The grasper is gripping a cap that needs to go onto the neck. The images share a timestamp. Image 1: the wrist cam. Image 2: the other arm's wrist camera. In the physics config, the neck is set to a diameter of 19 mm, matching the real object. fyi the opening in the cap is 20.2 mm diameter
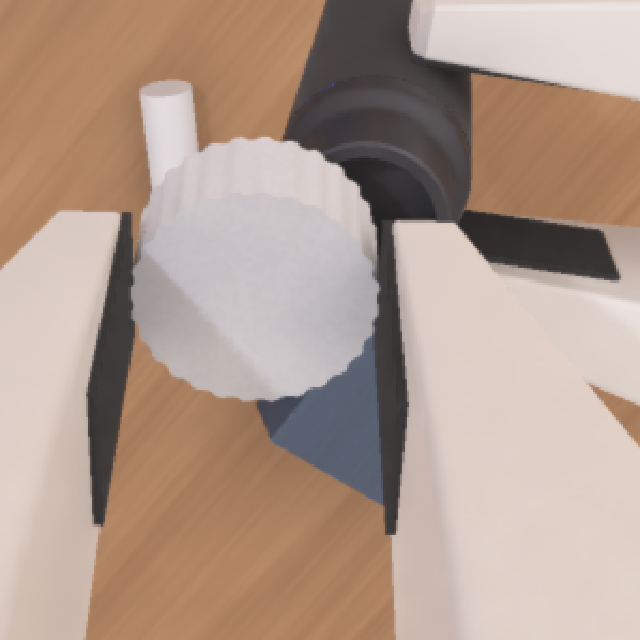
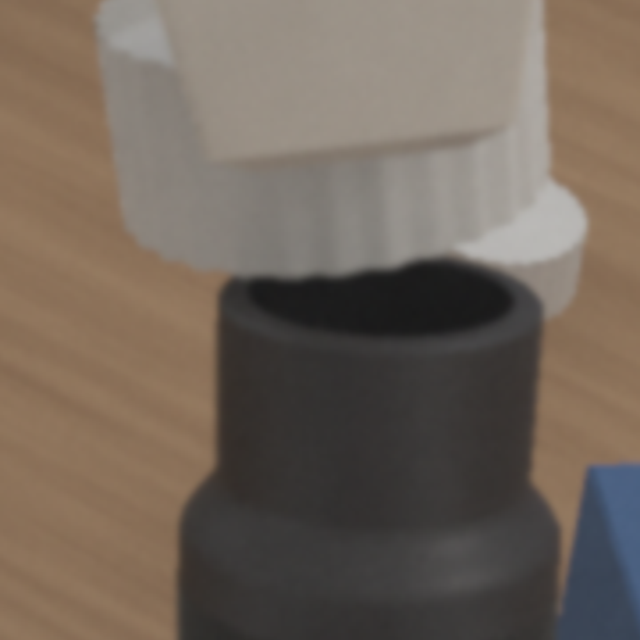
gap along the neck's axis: 2.9 mm
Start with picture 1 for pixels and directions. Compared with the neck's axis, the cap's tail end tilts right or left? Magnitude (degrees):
7 degrees right
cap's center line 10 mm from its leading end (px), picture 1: [254, 292]
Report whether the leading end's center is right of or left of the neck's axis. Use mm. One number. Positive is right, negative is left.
-11.2
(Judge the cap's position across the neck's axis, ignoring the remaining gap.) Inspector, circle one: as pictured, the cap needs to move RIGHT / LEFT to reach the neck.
Right
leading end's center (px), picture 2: [335, 190]
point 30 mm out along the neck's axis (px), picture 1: [347, 345]
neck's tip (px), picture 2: [380, 295]
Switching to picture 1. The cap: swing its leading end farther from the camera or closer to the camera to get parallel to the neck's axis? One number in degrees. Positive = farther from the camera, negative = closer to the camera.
7
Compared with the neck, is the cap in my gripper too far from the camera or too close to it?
It's too far from the camera.
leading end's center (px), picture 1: [257, 242]
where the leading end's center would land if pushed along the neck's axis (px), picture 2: [333, 236]
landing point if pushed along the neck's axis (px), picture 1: [260, 232]
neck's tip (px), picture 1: [365, 224]
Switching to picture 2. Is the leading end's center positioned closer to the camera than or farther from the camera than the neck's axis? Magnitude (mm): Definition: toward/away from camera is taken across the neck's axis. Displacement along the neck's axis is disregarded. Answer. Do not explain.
11.5 mm farther
